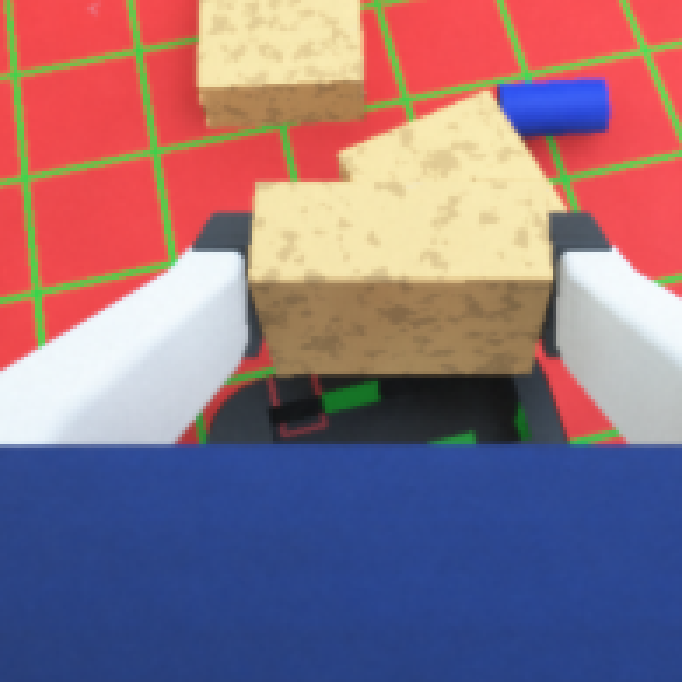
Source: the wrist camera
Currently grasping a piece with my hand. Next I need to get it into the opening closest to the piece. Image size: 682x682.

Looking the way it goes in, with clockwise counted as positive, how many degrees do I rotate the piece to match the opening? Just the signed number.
-14

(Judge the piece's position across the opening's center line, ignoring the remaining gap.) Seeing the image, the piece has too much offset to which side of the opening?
The right

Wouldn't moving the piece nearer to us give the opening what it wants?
Yes

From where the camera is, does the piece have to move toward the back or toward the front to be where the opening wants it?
front
